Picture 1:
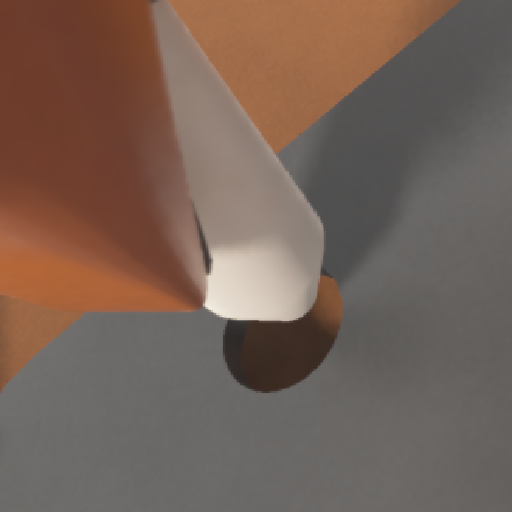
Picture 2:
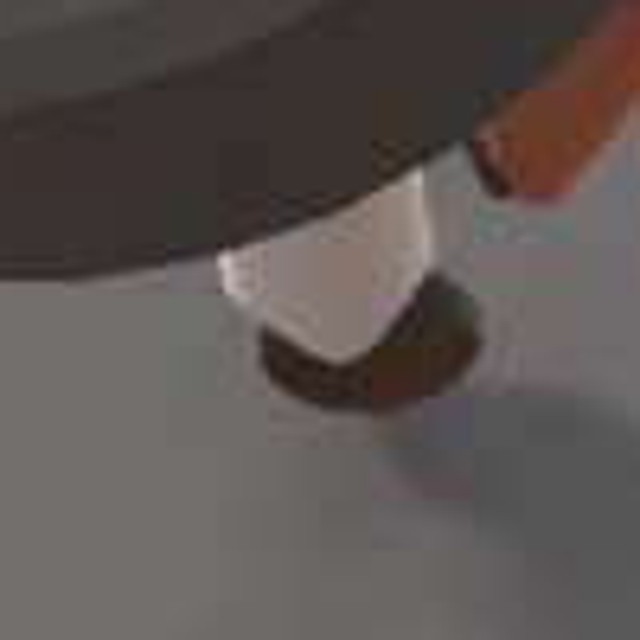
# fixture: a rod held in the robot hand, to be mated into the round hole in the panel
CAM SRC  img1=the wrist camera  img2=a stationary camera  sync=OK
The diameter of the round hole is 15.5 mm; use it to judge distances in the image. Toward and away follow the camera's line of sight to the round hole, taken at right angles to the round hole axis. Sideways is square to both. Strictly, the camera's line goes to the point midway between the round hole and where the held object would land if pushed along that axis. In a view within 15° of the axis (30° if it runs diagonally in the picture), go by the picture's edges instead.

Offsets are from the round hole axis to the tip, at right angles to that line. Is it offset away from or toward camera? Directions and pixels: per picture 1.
Toward

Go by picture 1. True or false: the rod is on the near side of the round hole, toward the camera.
True

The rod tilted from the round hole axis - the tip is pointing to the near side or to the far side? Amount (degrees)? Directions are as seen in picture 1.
far side, 5°

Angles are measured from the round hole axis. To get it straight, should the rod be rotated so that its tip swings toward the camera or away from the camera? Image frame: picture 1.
Toward the camera

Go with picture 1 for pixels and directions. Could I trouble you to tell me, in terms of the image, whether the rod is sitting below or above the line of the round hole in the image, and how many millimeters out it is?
Above, 3 mm

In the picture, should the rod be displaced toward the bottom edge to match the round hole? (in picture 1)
Yes
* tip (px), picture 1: (292, 297)
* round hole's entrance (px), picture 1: (281, 325)
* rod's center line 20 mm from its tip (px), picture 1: (202, 188)
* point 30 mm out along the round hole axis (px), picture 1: (89, 192)
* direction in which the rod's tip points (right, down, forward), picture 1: [0.28, 0.43, 0.86]
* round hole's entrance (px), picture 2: (371, 337)
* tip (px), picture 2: (340, 329)
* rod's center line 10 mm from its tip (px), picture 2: (324, 237)
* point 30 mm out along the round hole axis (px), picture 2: (327, 2)
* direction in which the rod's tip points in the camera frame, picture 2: [0.00, 0.60, 0.80]
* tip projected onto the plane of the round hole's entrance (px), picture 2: (347, 380)
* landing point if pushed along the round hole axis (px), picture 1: (316, 315)
